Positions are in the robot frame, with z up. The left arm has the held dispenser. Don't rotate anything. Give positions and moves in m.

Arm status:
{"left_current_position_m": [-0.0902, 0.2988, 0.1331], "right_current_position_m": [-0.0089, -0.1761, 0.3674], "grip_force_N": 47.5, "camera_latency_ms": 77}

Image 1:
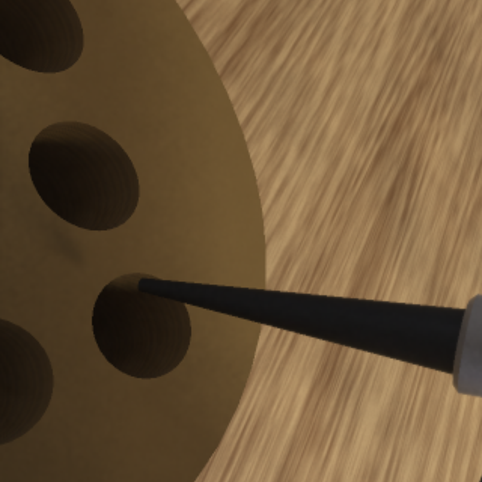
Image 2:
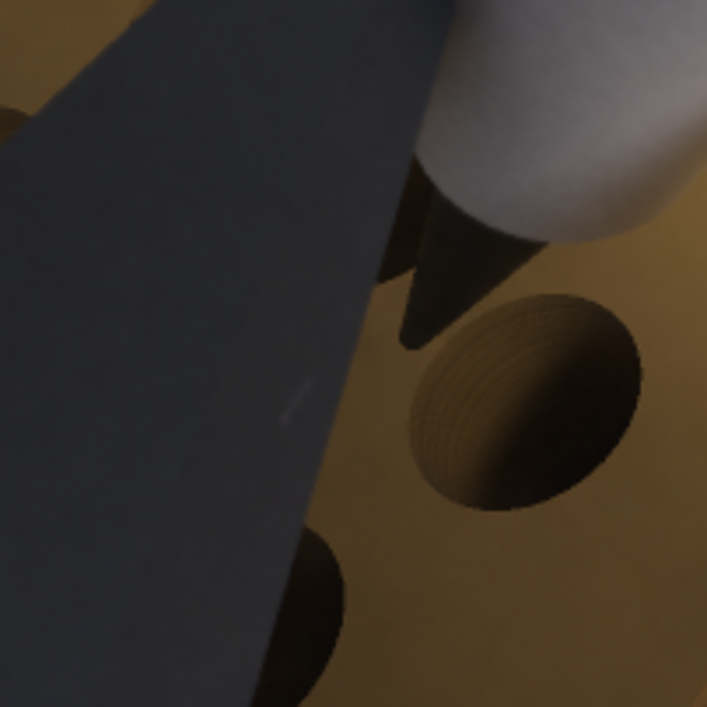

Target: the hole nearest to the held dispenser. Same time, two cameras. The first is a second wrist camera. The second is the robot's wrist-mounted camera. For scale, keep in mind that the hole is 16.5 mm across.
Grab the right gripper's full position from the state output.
[-0.0089, -0.1761, 0.3674]
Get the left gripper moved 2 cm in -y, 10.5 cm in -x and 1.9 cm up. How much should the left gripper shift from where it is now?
[-0.1050, -0.0200, 0.0190]
